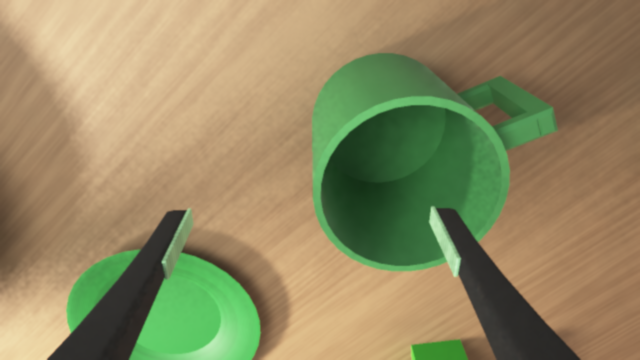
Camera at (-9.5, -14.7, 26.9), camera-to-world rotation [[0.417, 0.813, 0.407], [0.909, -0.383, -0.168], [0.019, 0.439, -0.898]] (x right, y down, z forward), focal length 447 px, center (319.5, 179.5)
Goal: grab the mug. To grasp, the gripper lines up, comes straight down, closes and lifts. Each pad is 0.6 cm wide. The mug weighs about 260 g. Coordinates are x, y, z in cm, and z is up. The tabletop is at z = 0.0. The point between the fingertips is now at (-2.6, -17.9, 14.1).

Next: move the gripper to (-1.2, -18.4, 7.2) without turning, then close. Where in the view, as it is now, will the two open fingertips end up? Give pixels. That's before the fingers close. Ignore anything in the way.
(232, 168) and (395, 167)

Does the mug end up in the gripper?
Yes

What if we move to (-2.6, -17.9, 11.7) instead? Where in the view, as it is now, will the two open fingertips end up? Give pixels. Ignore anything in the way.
(207, 184) and (415, 183)

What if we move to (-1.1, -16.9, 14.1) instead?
(242, 239) and (472, 237)
